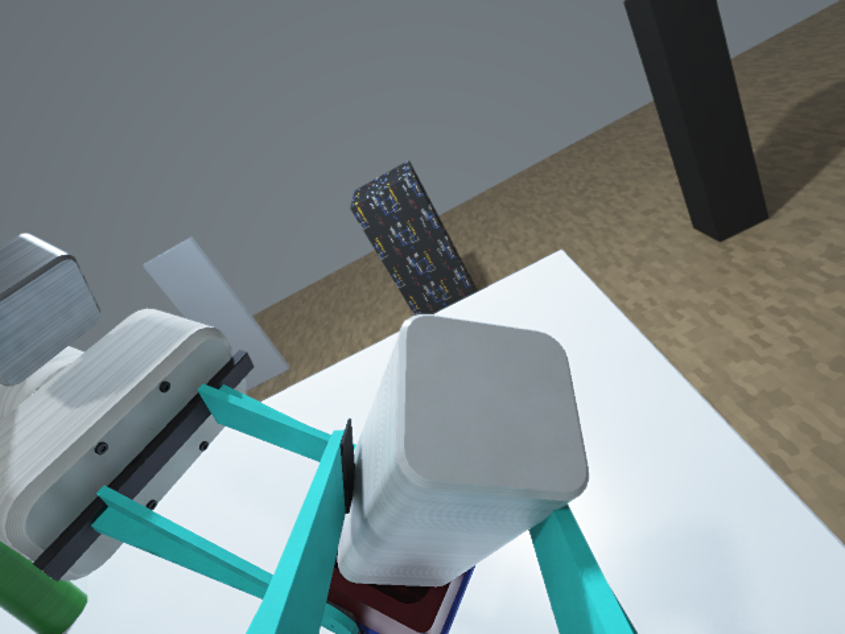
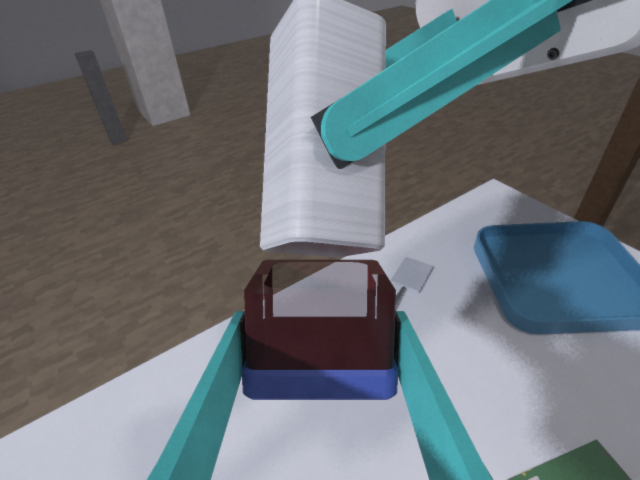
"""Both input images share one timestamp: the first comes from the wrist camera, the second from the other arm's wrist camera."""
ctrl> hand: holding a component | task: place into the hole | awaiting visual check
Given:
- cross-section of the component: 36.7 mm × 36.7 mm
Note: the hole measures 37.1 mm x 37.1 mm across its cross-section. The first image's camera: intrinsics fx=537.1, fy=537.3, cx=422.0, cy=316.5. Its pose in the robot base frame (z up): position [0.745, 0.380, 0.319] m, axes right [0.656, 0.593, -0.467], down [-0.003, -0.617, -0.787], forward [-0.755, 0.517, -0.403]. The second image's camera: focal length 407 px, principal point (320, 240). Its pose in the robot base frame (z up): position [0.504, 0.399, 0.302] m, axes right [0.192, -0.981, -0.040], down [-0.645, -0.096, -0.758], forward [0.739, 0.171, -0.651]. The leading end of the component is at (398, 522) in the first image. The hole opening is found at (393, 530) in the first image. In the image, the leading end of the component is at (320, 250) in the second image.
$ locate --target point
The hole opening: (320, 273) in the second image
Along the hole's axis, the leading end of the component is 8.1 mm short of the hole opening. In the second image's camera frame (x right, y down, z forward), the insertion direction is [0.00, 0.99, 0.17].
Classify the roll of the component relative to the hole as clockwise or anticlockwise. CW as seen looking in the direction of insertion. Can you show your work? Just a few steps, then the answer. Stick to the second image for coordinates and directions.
Across its tip, its midline runs from (275, 246) to (360, 254)
Matched to the hole, that would run from (272, 249) to (367, 251)
So it's rolled about 27° anticlockwise
Answer: anticlockwise
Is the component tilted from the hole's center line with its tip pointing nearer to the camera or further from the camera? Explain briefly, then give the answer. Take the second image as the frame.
If it were straight, the component would be seen about 79° from end-on
It's seen about 97° from end-on
Its tail end leans 97 - 79 = 18° further from the camera, so its tip points nearer to the camera
Answer: nearer
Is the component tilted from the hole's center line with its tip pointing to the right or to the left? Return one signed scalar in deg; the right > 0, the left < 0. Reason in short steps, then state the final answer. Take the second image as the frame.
Tip at (320, 250)
50 mm back along its center line: (323, 119)
If it were straight, that would be at (320, 106)
The difference has a component of 3.9 px to the right
At about 2.77 px/mm, that's 3.9 / 2.77 = 1.4 mm
Its tail end leans asin(1.4 / 50) = 2° that way, so its tip points to the left
Answer: -2
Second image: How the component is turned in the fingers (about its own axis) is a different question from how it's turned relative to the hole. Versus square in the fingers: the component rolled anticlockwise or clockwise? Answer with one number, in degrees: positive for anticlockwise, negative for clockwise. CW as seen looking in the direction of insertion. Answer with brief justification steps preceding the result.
Across its tip, its midline runs from (275, 246) to (360, 254)
Square in the fingers, that would run from (276, 246) to (359, 254)
So it's rolled about 1° clockwise
Answer: -1
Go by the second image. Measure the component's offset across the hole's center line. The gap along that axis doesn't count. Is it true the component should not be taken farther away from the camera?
Yes
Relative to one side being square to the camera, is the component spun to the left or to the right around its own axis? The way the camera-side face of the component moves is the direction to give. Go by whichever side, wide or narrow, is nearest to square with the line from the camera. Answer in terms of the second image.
right
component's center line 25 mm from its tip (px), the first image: (416, 497)
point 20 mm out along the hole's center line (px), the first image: (389, 501)
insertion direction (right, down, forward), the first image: [0.03, 0.72, 0.70]
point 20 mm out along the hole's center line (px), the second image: (320, 218)
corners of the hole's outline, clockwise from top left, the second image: (274, 262), (365, 262), (378, 288), (261, 288)
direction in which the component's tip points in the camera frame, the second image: [-0.03, 0.99, -0.15]
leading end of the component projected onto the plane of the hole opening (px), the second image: (320, 272)
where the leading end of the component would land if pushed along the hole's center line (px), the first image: (399, 533)
